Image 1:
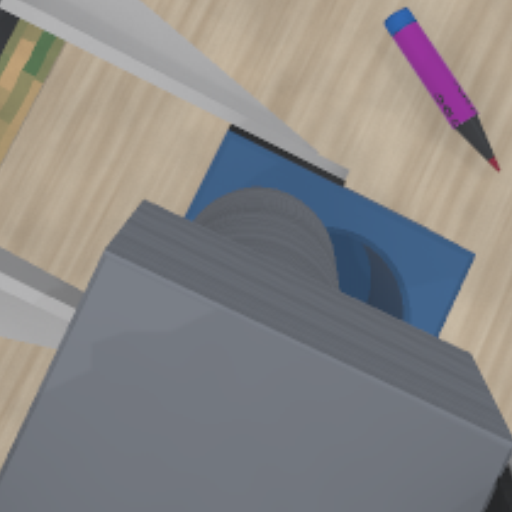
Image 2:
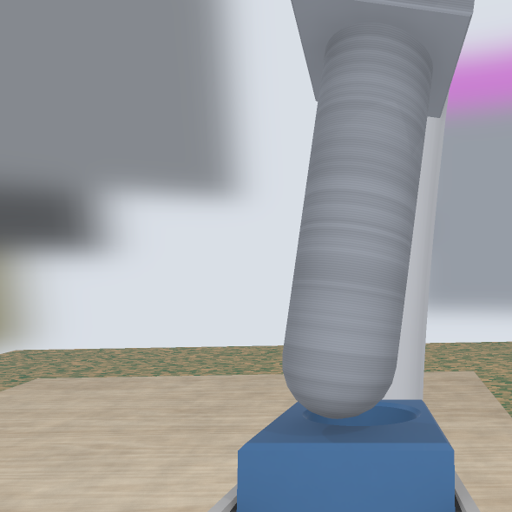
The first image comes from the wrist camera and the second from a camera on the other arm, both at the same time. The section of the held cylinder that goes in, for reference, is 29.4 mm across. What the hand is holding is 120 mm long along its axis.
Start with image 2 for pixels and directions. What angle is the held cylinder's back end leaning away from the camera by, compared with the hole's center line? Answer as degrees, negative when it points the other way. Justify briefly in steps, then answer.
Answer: Tip at (332, 416)
50 mm back along its center line: (357, 226)
If it were straight, that would be at (334, 225)
The difference has a component of 0.6 px toward the camera
At about 1.06 px/mm, that's 0.6 / 1.06 = 0.6 mm
Its back end leans asin(0.6 / 50) = 1° that way, so its tip points away from the camera
=> -1
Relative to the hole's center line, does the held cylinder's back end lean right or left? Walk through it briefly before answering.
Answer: Tip at (332, 416)
50 mm back along its center line: (357, 226)
If it were straight, that would be at (334, 225)
The difference has a component of 23.6 px right
At about 3.79 px/mm, that's 23.6 / 3.79 = 6.2 mm
Its back end leans asin(6.2 / 50) = 7° that way, so its tip points left
=> Right
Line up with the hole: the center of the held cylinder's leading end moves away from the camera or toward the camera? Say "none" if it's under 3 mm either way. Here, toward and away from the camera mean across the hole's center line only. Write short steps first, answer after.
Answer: Tip at (332, 416), hole at (362, 411)
Gap along the axis ≈ 2.6 mm
Pushed straight in, it lands at (332, 426)
Its miss has a component of 13.5 px toward the camera
Scale that way ≈ 0.79 px/mm
Offset = 13.5 / 0.79 = 17.1 mm
=> Away
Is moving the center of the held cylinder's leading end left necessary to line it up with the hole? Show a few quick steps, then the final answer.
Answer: Tip at (332, 416), hole at (362, 411)
Gap along the axis ≈ 2.6 mm
Pushed straight in, it lands at (332, 426)
Its miss has a component of 29.1 px left
Scale that way ≈ 3.57 px/mm
Offset = 29.1 / 3.57 = 8.2 mm
=> No
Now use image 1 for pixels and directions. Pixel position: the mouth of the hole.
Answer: (323, 316)
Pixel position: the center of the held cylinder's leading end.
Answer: (259, 248)
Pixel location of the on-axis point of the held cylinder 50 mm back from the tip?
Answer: (248, 322)
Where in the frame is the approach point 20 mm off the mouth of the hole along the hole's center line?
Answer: (331, 335)
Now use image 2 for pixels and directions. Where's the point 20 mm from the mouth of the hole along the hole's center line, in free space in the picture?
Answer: (362, 345)
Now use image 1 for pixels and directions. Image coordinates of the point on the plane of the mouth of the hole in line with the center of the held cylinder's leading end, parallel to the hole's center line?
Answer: (259, 246)
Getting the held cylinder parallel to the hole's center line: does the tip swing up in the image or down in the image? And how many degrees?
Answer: Down, 6°
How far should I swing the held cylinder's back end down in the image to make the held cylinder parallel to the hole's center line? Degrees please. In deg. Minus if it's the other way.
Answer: -6
